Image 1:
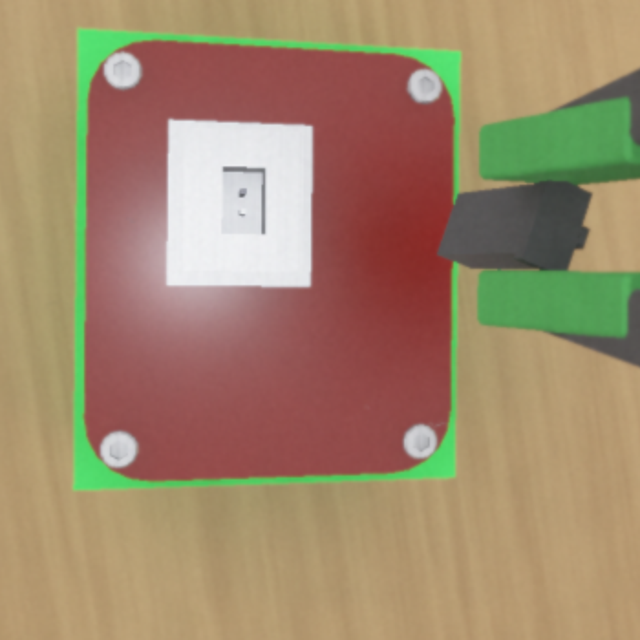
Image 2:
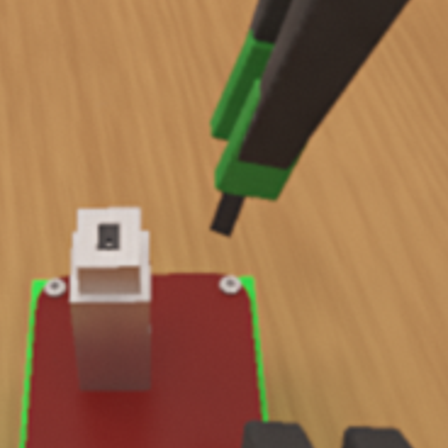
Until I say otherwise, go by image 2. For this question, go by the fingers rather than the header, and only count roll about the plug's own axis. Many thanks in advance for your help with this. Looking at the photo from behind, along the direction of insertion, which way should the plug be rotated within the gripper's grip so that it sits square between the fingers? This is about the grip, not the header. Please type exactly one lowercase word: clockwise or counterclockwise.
counterclockwise

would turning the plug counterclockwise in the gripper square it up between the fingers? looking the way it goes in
yes

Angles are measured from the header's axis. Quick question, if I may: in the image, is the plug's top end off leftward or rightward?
It is off 11° rightward.

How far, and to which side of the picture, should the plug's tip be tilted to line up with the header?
11° to the right

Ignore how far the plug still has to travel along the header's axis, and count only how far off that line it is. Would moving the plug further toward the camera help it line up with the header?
No

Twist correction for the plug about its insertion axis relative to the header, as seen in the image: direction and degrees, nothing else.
counterclockwise 20°

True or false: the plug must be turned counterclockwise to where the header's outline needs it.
True

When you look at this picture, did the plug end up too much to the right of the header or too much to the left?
right

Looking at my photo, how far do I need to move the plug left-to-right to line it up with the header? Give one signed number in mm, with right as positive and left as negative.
-26 mm

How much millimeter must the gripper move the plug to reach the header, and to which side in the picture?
26 mm to the left
